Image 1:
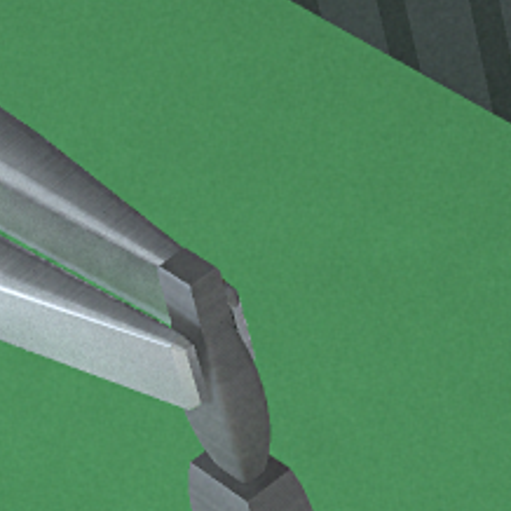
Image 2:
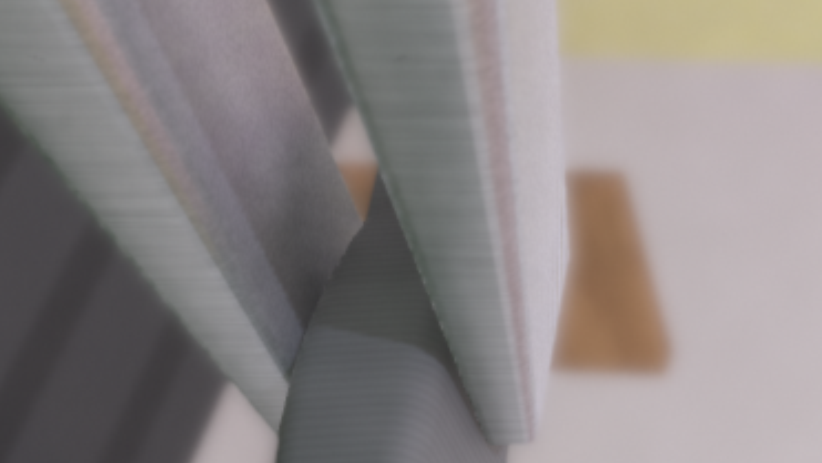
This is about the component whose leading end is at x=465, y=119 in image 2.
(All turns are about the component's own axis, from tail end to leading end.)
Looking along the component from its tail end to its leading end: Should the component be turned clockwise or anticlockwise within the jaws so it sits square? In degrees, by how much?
clockwise, 4°
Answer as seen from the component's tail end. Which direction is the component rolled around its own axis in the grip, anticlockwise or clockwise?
anticlockwise
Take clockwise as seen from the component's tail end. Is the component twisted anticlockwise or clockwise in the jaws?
anticlockwise
